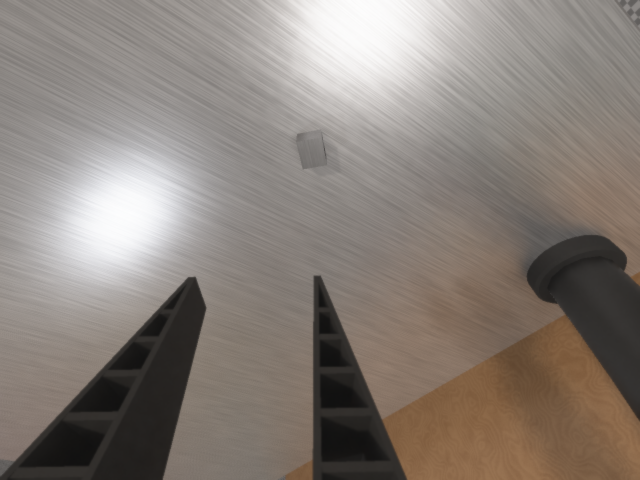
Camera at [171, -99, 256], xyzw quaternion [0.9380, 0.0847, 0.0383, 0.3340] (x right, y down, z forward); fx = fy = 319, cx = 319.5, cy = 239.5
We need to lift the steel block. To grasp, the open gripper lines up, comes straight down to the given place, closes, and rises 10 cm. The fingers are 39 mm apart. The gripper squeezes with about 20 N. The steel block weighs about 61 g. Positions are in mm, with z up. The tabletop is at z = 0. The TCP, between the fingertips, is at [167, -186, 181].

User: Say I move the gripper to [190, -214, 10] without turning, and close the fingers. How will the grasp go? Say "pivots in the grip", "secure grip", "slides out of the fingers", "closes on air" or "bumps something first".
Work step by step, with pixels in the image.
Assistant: Open fingertips: [288, 160] and [335, 159]
Their height above the table: 10 mm
Way in: clear.
The fingers overlap it by 7 mm from their tips.
Width at the pads: 21 mm
Once gripped, the pads press on it about 5° from head-on.
Weight: about 61 g
Center of mass: [311, 149], 8 mm horizontally from the middle of where it's gripped
The pads can hold that.
Answer: secure grip

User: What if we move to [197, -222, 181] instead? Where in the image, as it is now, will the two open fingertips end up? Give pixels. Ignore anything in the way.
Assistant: [277, 356] and [368, 355]

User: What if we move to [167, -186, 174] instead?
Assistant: [206, 279] and [313, 278]

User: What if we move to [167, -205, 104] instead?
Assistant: [239, 212] and [308, 211]

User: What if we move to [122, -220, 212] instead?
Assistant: [34, 420] and [157, 418]

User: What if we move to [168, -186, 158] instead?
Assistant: [218, 250] and [315, 249]

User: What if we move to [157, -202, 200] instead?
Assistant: [156, 367] and [276, 365]

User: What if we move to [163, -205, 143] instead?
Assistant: [216, 256] and [298, 256]

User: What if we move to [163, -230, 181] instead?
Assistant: [197, 359] and [287, 357]
